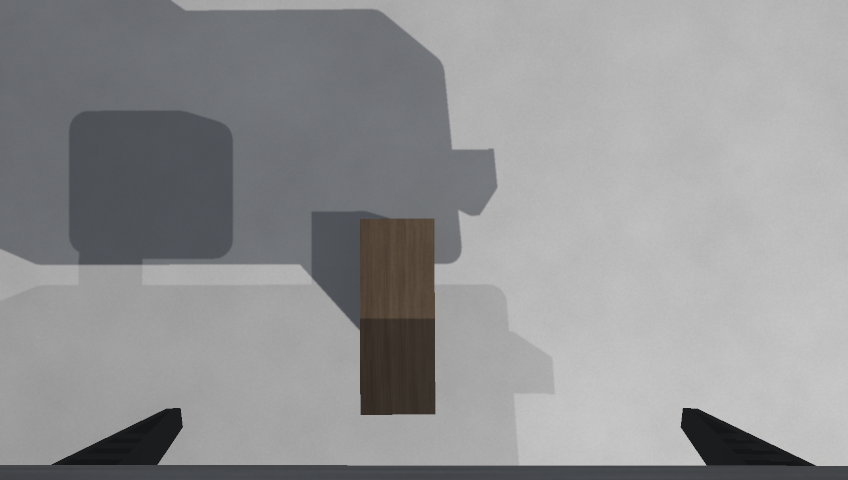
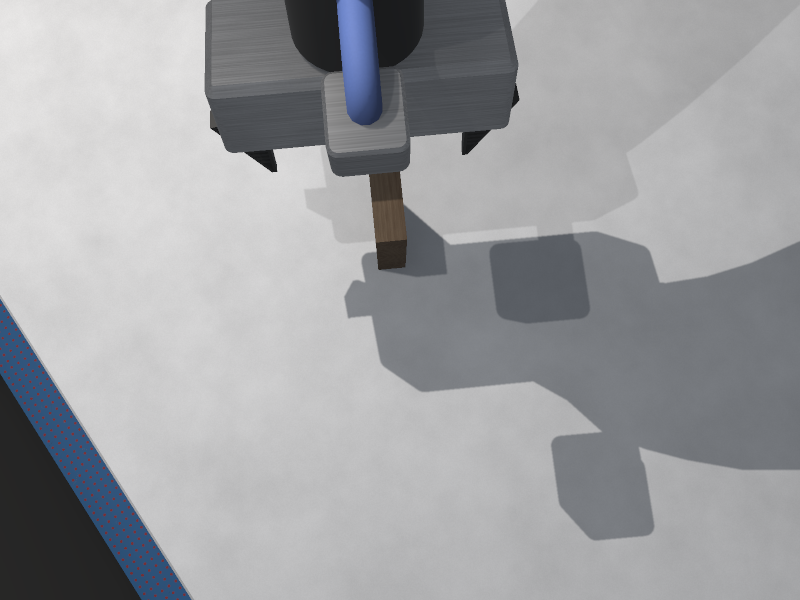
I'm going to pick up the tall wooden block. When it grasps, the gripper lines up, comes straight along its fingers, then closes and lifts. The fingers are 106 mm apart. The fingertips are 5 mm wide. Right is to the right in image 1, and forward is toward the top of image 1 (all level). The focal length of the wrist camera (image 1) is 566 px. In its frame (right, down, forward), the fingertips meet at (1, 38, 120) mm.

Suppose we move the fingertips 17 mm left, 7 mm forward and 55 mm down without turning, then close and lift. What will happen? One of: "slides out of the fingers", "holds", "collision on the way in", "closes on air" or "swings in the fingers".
holds
